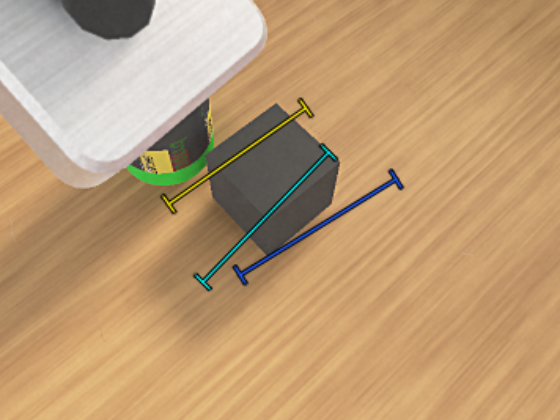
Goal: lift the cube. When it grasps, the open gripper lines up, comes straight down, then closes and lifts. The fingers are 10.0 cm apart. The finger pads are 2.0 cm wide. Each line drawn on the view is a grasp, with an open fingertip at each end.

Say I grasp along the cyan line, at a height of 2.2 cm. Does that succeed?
Yes.
